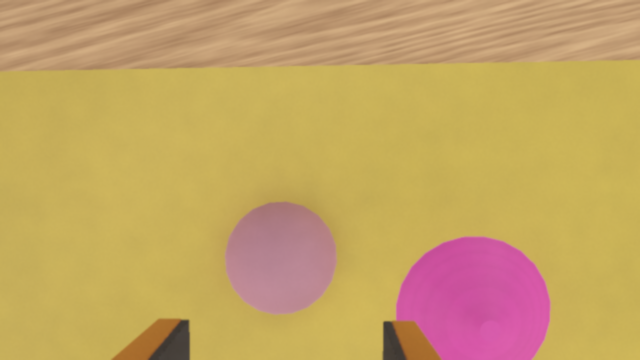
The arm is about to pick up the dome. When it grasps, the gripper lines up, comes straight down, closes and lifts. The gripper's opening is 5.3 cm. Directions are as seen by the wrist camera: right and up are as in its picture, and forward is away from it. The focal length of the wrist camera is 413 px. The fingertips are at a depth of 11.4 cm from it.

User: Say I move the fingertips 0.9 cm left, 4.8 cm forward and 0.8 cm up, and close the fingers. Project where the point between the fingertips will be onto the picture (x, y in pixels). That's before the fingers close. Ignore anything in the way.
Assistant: [274, 275]

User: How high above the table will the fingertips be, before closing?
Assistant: 1.5 cm

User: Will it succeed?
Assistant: No.

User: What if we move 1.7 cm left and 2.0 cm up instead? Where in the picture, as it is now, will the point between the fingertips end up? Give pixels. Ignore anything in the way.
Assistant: [226, 274]
